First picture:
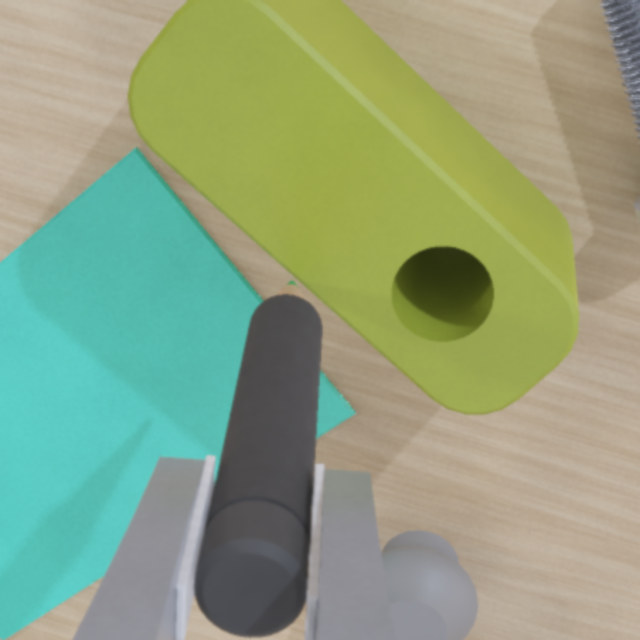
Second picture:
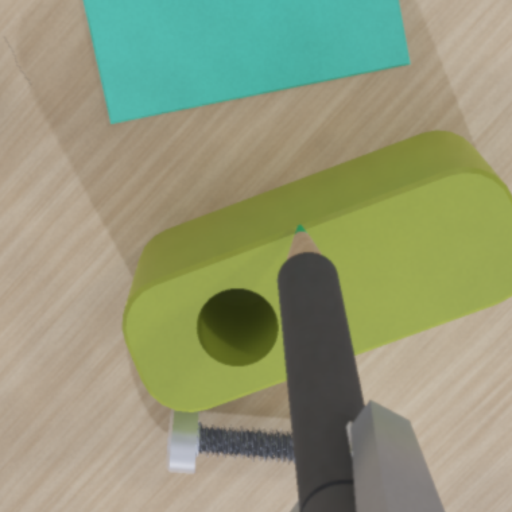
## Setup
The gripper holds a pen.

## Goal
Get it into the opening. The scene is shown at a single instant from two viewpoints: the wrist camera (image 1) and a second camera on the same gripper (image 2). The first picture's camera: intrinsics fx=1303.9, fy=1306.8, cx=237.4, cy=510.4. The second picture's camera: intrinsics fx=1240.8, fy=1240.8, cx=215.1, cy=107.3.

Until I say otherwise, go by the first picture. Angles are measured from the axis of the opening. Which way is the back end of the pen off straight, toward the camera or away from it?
Toward the camera, by 6.1°.
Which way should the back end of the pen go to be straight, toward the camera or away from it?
Away from the camera, by 6.1°.
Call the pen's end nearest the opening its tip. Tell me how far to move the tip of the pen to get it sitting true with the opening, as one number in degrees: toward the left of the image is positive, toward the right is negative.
-5.1°
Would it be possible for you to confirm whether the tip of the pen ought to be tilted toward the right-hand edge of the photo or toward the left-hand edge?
It ought to be tilted toward the right-hand edge.
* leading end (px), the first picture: (292, 283)
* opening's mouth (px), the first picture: (442, 294)
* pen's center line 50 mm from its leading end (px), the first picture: (276, 397)
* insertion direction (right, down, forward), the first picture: [0.19, -0.51, 0.84]
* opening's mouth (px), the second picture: (237, 327)
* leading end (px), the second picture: (299, 227)
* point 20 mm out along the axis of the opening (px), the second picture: (236, 366)
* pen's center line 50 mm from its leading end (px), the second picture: (319, 356)
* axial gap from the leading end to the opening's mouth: 1 mm
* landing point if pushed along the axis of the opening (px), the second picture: (299, 225)
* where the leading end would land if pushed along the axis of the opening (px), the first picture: (293, 281)
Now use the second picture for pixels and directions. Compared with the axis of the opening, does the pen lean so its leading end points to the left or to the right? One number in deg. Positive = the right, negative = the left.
-1.0
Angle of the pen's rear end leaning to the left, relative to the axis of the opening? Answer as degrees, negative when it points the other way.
-1.0
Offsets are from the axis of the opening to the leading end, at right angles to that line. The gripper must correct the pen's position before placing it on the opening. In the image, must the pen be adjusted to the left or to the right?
To the left
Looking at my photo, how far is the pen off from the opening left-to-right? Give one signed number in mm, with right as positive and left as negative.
+13 mm
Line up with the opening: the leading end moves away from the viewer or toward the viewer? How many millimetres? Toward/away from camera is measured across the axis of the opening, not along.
away, 20 mm
